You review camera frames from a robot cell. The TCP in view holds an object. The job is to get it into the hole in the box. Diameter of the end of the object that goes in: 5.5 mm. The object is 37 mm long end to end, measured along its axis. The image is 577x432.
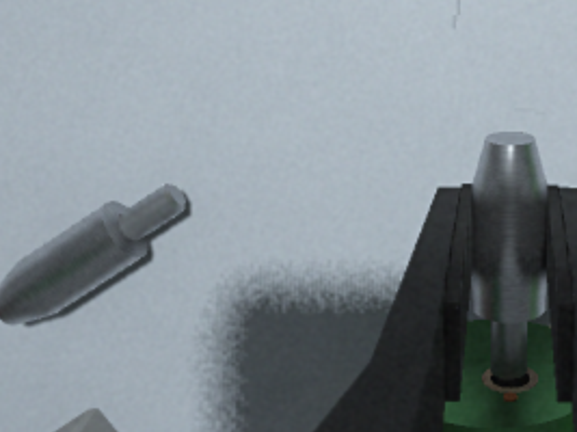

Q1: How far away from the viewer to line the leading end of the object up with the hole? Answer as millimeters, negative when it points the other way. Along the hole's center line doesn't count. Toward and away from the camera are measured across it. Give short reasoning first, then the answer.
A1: Tip at (508, 374), hole at (510, 378)
Gap along the axis ≈ 0.1 mm
Pushed straight in, it lands at (508, 375)
Its miss has a component of 2.7 px away from the viewer
Scale that way ≈ 3.36 px/mm
Offset = 2.7 / 3.36 = 0.8 mm
So: -0.8
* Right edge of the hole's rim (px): (530, 378)
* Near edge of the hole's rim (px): (510, 388)
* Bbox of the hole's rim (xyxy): [490, 368, 529, 388]
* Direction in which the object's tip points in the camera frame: [0.00, 0.98, 0.19]
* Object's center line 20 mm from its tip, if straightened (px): (509, 248)
